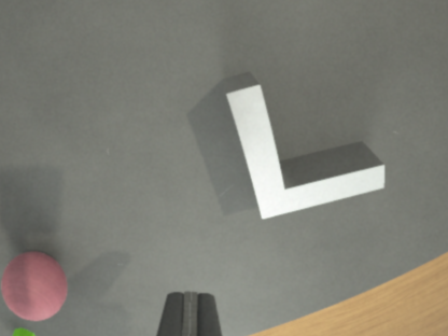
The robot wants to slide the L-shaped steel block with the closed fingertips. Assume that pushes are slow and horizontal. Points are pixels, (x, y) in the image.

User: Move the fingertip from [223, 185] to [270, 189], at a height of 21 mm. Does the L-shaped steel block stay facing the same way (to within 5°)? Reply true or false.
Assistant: false

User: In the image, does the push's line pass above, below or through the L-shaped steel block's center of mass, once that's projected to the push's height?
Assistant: Below it

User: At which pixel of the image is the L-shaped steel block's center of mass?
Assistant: [291, 158]

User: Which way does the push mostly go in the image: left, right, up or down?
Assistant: right
